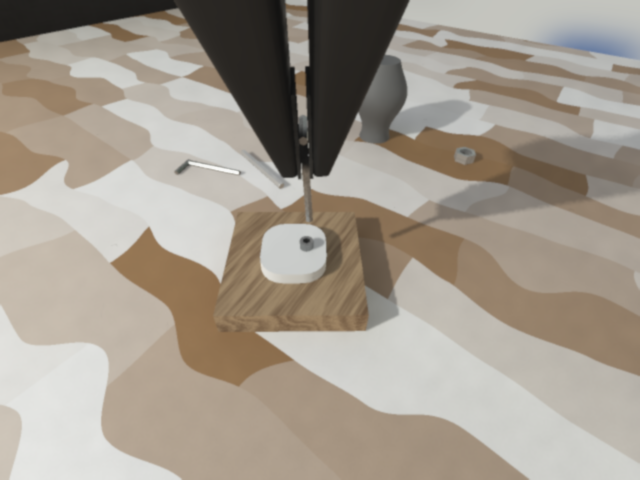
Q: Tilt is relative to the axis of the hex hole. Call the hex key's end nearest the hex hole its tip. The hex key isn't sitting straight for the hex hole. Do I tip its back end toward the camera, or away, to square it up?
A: Away
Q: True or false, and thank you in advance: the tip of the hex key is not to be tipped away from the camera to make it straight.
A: True
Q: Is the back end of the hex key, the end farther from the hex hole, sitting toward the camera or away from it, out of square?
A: Toward the camera
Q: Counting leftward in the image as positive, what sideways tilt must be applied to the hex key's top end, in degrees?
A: -3°
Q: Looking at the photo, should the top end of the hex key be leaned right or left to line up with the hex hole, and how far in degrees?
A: Right, 3°
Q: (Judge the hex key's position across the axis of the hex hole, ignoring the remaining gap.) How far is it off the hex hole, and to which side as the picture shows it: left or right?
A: 2 mm to the right
